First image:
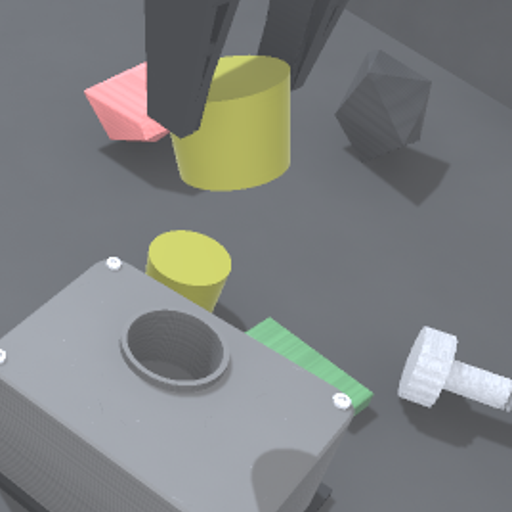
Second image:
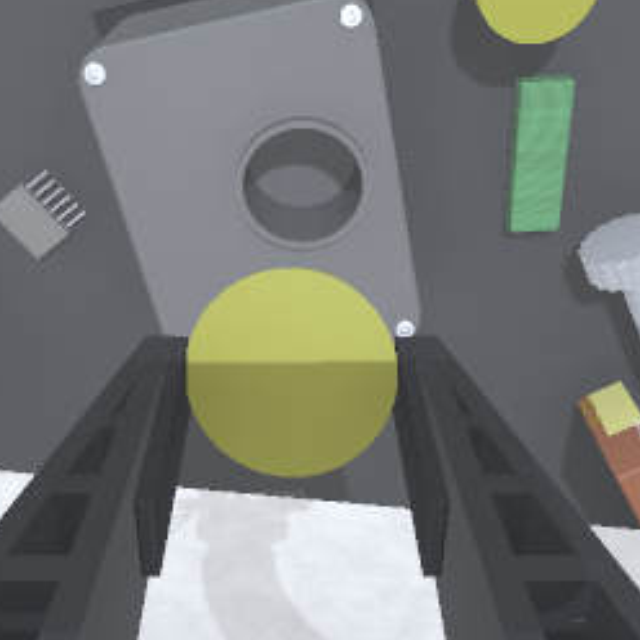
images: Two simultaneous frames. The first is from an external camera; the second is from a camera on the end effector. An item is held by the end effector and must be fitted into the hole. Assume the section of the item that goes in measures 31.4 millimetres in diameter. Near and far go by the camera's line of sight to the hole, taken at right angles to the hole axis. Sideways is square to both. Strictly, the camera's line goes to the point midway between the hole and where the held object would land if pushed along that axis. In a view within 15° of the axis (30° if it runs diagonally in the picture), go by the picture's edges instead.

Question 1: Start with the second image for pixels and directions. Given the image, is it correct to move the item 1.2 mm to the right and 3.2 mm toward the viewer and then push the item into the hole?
No. Swing the item's rear end 4° to the right and 21° away from the viewer, pivoting on its leading end. Then make that move, and guide it straight in.
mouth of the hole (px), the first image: [174, 344]
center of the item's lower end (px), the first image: [234, 166]
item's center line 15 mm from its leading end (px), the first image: [228, 117]
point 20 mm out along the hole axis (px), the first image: [187, 301]
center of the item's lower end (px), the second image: [301, 346]
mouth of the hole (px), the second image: [302, 187]
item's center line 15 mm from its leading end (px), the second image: [295, 361]
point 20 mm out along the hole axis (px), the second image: [303, 215]
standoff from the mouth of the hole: 76.9 mm
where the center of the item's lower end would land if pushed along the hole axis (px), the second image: [298, 198]
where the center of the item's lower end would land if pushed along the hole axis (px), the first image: [179, 351]

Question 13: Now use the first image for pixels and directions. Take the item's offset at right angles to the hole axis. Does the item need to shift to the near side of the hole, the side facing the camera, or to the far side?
far

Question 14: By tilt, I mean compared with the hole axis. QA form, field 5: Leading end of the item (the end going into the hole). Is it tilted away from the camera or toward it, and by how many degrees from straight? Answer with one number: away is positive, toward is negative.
-8°
